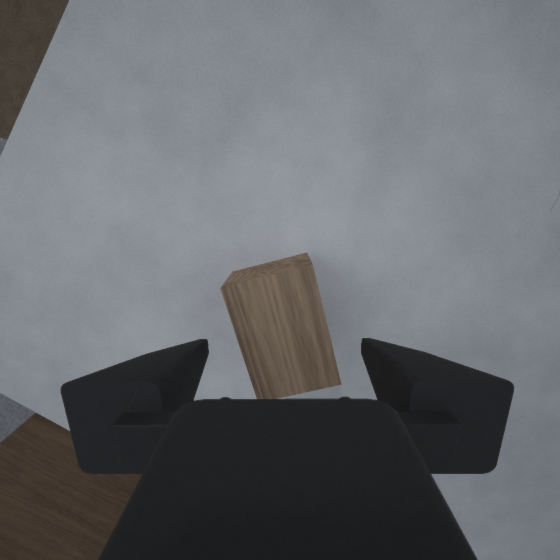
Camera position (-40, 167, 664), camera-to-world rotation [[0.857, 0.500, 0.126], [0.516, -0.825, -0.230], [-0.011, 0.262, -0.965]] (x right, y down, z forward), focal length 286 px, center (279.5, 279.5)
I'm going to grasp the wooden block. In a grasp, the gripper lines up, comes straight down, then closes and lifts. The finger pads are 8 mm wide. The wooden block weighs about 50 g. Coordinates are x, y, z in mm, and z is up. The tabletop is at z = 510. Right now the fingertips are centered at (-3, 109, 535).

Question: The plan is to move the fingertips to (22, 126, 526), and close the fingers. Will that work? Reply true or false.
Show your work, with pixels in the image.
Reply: Open fingertips: (271, 335) and (415, 334)
Their height above the table: 16 mm
Way in: a finger hits the wooden block at (269, 344).
Answer: false
